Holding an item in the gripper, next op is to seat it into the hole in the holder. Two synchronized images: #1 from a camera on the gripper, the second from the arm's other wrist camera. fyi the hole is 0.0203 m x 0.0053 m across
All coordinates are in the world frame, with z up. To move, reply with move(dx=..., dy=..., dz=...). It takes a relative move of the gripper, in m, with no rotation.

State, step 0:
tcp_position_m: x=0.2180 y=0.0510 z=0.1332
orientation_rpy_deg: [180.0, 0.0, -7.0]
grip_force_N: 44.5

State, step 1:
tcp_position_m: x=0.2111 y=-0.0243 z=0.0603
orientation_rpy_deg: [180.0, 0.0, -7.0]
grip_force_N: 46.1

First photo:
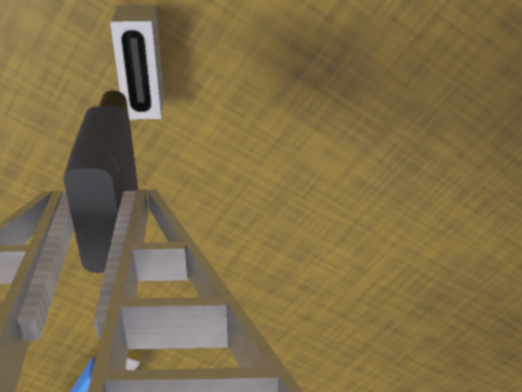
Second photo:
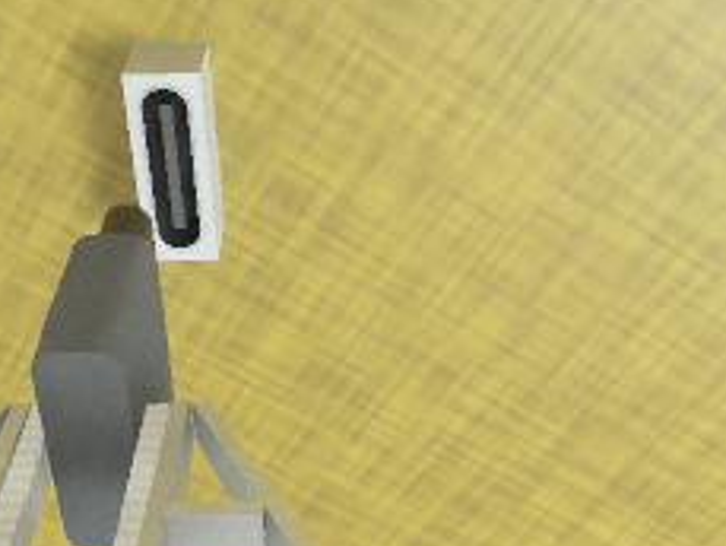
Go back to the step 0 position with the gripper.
move(dx=0.0069, dy=0.0753, dz=0.0729)
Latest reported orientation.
[180.0, 0.0, -7.0]
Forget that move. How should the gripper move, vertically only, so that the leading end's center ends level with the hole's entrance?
move(dx=0.0000, dy=0.0000, dz=-0.0284)
